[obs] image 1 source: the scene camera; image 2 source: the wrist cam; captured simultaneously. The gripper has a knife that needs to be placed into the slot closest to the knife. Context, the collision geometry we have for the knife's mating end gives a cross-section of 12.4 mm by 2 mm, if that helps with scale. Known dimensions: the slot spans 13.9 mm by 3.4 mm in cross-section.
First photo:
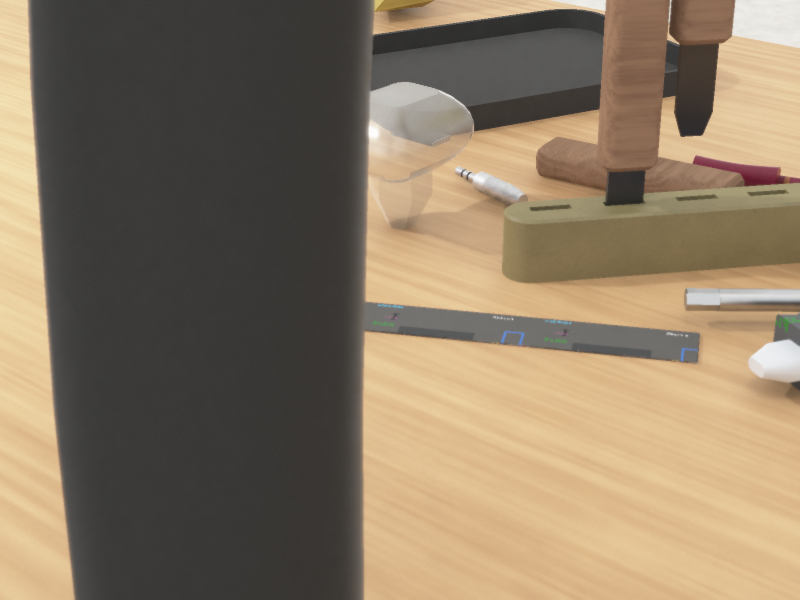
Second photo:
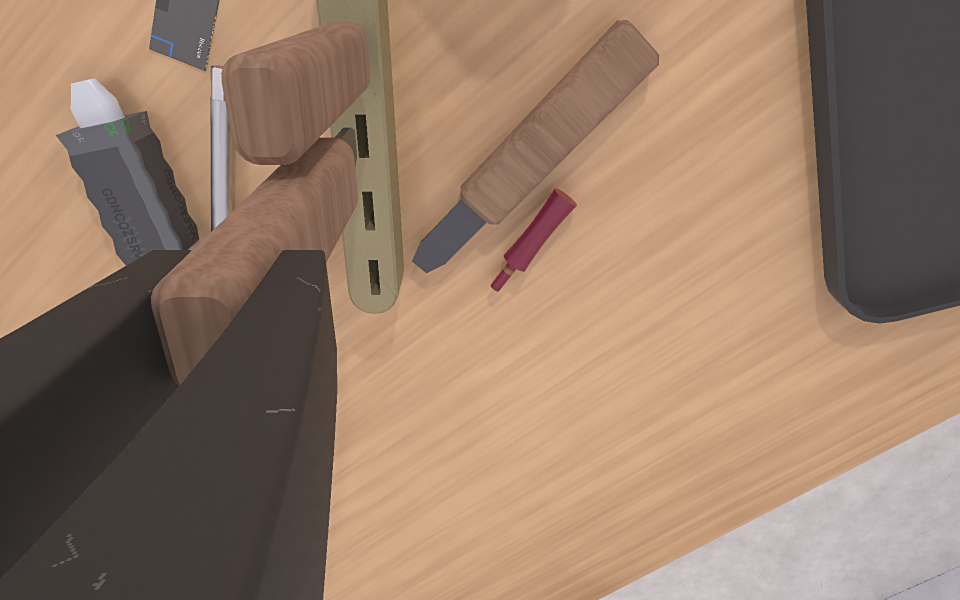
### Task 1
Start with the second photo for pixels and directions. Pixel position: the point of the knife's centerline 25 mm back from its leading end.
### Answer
[336, 167]
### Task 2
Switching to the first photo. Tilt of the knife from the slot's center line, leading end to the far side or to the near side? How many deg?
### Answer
0 deg
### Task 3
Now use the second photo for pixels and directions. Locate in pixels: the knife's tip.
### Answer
[354, 143]
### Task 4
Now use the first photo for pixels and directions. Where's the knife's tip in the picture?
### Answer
[691, 135]
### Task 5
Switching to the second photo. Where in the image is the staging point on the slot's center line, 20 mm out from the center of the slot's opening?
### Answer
[350, 152]
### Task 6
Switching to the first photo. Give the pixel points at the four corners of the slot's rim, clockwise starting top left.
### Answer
[674, 197], [714, 194], [718, 198], [678, 201]
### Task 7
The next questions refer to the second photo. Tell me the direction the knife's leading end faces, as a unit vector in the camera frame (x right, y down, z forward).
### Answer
[0.00, -0.46, 0.89]
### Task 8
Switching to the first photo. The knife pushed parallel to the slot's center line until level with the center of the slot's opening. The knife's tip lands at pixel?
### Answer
[685, 196]
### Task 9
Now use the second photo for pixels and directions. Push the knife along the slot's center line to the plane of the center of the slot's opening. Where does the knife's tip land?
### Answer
[366, 126]
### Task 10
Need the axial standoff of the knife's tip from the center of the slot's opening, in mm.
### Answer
21
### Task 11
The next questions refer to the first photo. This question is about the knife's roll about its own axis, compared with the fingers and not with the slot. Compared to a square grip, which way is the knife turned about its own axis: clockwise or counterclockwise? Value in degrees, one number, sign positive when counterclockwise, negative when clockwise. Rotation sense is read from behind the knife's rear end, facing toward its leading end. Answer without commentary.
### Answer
0
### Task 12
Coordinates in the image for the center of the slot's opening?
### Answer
[696, 197]
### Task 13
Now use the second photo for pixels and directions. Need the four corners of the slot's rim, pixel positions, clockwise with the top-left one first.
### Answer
[354, 114], [365, 114], [369, 158], [358, 158]
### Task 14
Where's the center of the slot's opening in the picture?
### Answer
[362, 136]
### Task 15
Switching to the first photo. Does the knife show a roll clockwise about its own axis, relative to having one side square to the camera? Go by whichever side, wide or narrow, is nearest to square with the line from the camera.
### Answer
No
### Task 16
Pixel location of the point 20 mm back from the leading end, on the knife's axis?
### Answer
[696, 76]
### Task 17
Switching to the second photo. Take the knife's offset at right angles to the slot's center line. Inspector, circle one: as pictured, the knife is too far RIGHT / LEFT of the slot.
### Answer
Right
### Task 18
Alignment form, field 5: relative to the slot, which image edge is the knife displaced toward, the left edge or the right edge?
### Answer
Right edge
